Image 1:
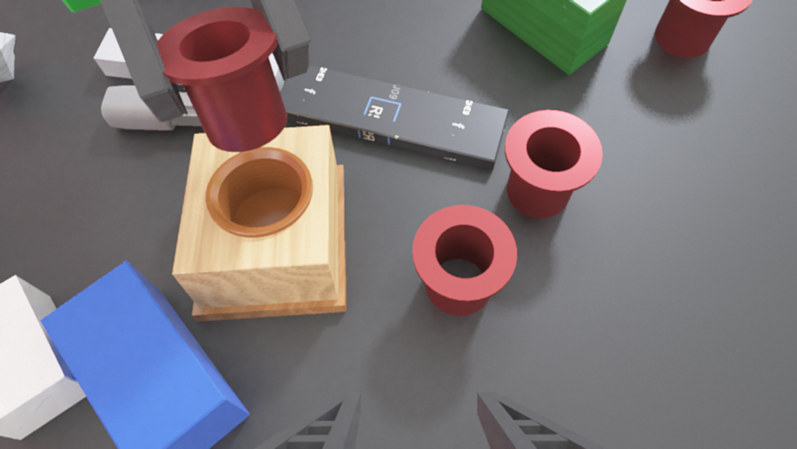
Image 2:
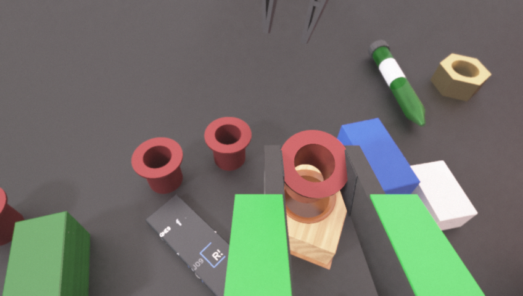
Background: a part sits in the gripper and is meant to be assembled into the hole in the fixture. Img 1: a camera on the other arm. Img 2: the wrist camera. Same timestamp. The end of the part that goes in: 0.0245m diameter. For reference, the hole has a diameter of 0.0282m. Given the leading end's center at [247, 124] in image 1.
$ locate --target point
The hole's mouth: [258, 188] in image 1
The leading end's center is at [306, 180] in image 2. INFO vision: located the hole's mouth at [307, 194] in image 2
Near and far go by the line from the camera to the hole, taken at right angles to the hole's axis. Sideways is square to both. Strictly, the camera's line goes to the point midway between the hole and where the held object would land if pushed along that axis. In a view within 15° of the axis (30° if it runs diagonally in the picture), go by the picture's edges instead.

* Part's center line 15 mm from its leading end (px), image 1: [231, 82]
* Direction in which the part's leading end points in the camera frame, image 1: [0.10, 0.64, 0.76]
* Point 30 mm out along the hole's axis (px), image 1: [234, 128]
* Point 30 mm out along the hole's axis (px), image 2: [313, 171]
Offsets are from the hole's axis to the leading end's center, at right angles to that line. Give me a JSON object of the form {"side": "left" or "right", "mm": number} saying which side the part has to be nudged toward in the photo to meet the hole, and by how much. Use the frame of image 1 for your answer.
{"side": "left", "mm": 3.8}
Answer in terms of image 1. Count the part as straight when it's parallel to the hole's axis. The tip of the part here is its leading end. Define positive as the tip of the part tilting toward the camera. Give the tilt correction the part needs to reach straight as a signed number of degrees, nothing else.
-9.5
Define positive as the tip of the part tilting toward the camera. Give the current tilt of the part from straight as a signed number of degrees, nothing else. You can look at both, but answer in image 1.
9.5
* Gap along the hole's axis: 25.9 mm
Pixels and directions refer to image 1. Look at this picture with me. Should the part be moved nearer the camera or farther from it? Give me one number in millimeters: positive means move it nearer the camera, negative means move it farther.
+3.9 mm
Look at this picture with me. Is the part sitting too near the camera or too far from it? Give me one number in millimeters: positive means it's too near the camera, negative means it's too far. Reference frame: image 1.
-3.9 mm
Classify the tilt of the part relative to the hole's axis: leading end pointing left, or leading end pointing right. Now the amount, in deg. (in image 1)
0.5 degrees right
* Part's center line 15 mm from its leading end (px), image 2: [310, 172]
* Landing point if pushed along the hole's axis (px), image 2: [301, 200]
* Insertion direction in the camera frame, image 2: [0.00, 0.54, 0.84]
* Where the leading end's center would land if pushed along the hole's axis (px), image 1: [266, 175]
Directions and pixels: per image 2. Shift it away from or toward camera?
Away
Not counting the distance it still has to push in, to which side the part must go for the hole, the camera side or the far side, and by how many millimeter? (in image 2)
To the far side, 4.9 mm.
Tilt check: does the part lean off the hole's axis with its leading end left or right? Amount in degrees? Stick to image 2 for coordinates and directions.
3.2 degrees left
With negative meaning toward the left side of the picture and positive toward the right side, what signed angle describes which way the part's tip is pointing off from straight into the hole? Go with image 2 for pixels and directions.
-3.2°
